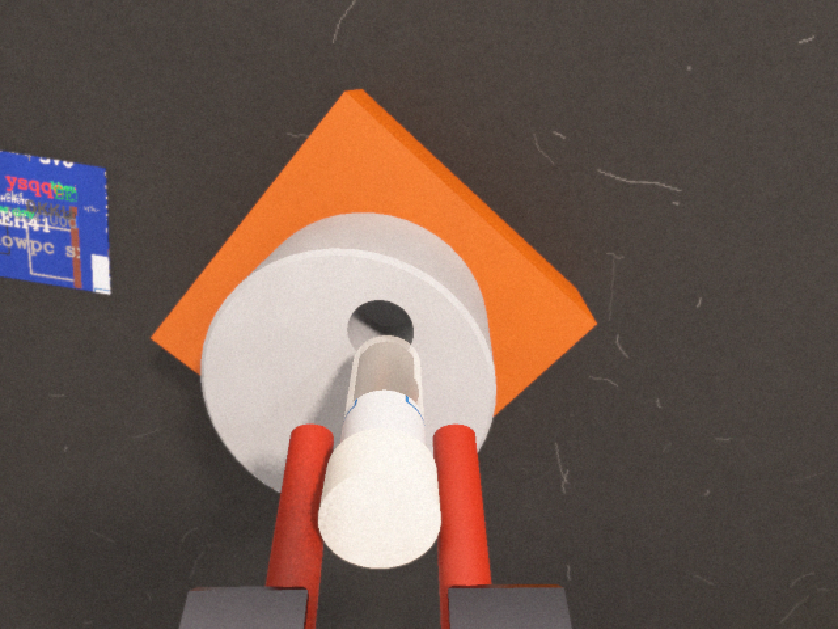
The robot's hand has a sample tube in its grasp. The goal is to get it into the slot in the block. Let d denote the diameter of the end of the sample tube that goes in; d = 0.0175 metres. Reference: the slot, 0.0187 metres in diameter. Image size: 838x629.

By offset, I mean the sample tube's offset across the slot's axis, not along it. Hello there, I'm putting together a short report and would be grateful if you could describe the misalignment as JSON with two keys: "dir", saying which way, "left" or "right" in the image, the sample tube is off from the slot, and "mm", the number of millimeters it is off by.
{"dir": "right", "mm": 3.9}
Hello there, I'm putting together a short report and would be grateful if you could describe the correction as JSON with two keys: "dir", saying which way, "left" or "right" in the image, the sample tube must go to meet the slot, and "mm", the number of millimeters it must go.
{"dir": "left", "mm": 3.9}
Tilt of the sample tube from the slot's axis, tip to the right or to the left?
left
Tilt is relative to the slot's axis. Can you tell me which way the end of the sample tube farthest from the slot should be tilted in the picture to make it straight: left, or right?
Left
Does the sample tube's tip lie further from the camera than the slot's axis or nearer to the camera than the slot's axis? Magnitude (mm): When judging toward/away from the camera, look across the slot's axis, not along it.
further, 2.9 mm
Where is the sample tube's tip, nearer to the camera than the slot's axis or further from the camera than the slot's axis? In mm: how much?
further, 2.9 mm
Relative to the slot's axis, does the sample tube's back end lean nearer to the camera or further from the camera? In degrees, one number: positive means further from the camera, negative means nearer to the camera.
0.1
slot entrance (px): (380, 331)
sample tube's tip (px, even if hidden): (386, 364)
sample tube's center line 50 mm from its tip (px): (381, 490)
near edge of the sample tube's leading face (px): (393, 337)
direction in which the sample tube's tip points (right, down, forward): [-0.03, -0.39, 0.92]
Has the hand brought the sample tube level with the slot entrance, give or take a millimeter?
no
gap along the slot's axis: 12.9 mm
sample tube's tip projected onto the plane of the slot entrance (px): (391, 344)
